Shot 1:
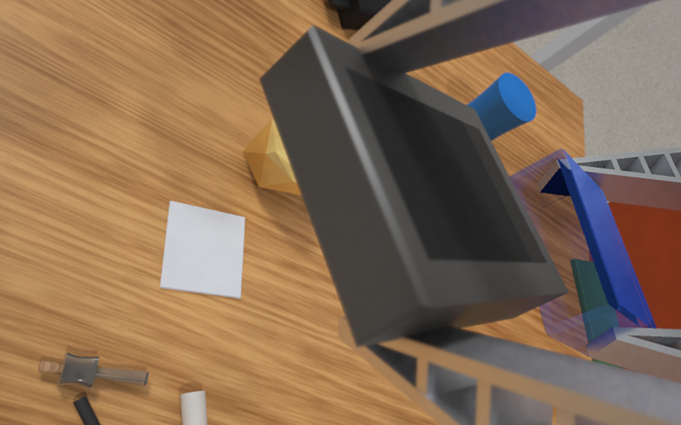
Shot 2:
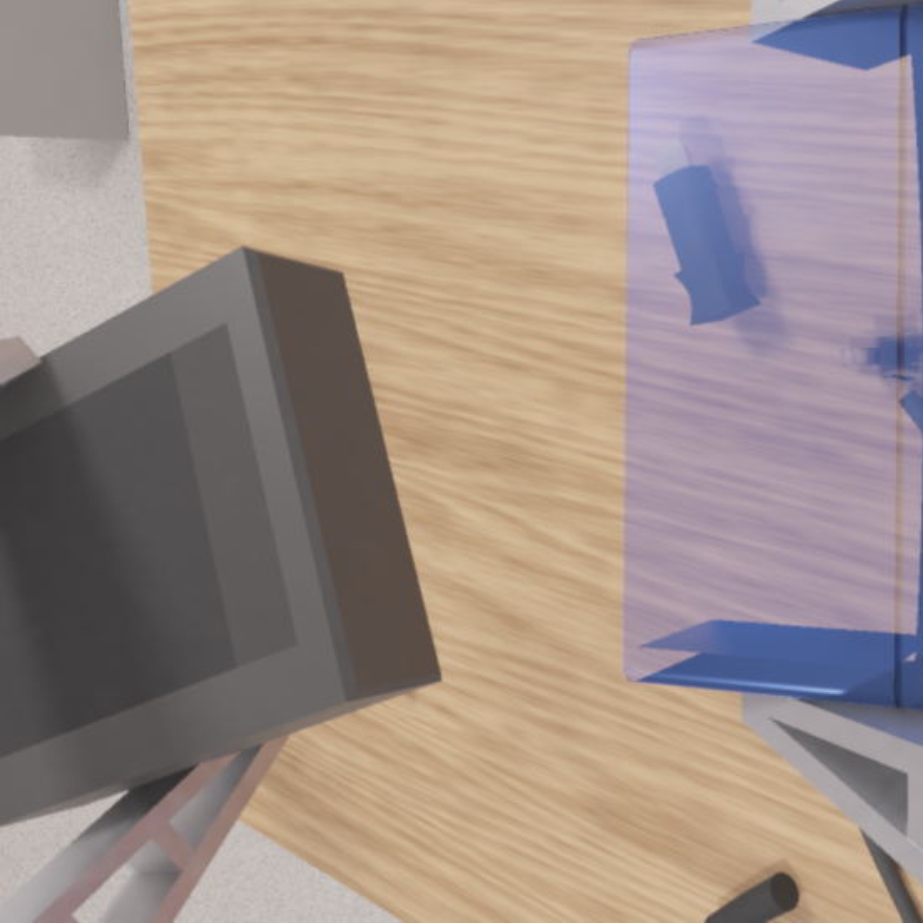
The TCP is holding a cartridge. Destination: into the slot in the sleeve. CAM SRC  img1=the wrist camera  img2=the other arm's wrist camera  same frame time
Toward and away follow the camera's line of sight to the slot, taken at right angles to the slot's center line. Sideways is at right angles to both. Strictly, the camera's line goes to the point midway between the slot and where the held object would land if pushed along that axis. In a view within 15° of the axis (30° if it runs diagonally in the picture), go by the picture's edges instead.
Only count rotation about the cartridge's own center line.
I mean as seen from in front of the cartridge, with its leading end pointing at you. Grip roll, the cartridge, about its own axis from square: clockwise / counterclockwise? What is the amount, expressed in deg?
31 degrees clockwise

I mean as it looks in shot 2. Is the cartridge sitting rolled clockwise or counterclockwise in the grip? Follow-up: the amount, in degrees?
31 degrees clockwise

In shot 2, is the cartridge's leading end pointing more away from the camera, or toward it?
toward

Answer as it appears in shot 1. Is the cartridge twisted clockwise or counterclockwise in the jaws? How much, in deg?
31 degrees counterclockwise

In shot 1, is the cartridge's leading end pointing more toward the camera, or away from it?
away
